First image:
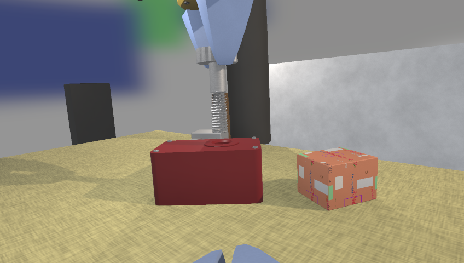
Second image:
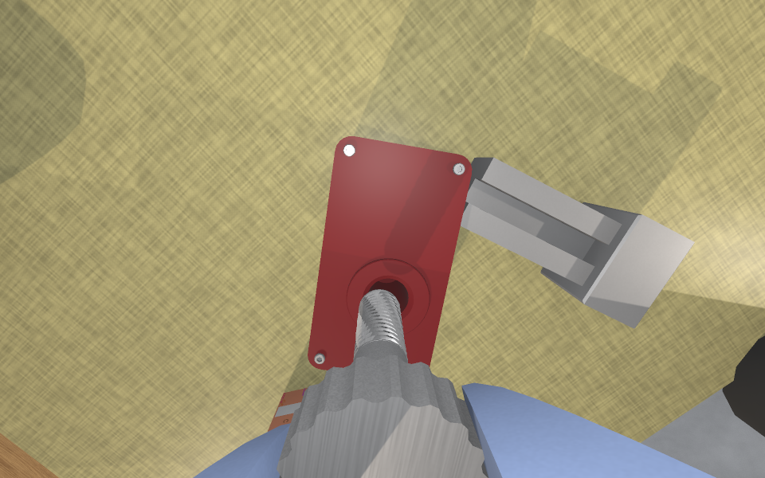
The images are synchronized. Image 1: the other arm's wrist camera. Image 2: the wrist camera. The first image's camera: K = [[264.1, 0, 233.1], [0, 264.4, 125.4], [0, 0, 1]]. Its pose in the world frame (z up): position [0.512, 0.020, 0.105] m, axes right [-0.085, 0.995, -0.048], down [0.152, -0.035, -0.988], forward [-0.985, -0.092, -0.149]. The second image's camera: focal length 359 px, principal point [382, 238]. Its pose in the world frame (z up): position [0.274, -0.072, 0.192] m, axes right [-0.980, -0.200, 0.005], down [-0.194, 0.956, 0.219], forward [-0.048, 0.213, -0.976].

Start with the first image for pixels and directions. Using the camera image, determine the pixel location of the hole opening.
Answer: [221, 141]

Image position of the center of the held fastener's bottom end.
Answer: [219, 131]

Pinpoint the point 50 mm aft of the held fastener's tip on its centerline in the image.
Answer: [217, 79]

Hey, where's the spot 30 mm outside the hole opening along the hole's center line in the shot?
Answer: [219, 111]

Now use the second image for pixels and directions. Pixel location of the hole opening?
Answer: [388, 299]

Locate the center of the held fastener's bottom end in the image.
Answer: [379, 307]

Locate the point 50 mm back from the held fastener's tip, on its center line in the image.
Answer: [380, 390]

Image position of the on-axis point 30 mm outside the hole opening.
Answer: [389, 334]

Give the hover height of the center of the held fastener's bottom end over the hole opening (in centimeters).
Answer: 1.09 cm

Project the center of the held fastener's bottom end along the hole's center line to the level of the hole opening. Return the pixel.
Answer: [379, 296]

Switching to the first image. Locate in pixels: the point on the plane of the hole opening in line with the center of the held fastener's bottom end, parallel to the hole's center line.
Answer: [220, 142]

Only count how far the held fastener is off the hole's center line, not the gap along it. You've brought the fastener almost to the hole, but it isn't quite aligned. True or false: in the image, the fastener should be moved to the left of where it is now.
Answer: False

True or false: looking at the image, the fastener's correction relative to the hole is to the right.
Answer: True

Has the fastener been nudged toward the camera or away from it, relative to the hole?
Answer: Toward it

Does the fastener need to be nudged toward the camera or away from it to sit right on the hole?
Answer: Away from it

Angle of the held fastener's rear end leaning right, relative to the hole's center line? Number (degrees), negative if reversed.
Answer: 1

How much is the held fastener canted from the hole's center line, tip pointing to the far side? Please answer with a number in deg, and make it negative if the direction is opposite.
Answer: -1

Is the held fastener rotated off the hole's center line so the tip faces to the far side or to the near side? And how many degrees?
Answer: near side, 1°

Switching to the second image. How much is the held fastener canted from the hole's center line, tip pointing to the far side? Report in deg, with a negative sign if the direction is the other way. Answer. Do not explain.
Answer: -1

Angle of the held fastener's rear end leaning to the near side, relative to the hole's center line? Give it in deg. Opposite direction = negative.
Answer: -1
